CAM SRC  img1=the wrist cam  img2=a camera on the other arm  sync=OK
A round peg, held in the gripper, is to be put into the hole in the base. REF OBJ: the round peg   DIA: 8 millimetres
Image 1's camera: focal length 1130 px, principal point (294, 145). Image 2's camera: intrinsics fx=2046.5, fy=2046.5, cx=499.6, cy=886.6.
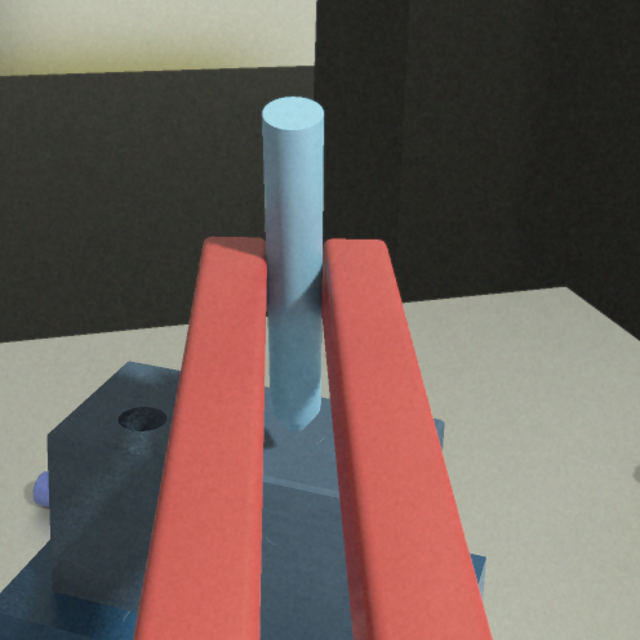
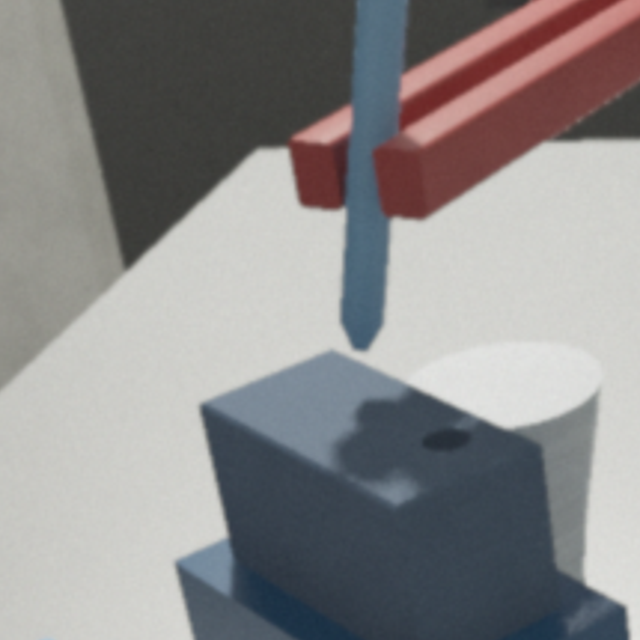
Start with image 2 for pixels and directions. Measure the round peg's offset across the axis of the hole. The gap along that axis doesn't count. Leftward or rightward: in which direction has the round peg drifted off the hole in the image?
Leftward
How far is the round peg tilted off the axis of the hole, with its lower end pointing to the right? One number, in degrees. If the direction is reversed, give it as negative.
-13
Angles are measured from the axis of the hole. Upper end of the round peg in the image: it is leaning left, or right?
right
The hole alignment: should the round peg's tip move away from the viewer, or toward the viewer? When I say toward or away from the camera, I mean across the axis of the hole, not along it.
Toward
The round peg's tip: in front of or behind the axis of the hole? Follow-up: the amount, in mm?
Behind, 26.3 mm
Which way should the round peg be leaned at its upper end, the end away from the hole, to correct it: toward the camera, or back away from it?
Toward the camera
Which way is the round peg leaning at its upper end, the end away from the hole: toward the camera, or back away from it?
Back away from it
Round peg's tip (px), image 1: (295, 425)
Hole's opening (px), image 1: (142, 418)
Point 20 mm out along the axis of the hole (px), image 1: (141, 311)
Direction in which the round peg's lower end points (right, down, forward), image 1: [0.01, 0.82, 0.57]
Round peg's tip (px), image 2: (360, 350)
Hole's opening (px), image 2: (447, 439)
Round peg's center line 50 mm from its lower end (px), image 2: (380, 38)
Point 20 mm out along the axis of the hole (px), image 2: (430, 323)
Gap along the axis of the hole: 6.6 mm
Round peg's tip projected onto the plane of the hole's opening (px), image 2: (366, 386)
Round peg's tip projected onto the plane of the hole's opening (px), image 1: (294, 461)
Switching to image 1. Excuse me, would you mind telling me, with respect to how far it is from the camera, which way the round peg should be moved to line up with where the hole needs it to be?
Farther from the camera
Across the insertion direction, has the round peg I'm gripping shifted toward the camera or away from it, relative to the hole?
It has shifted toward the camera.
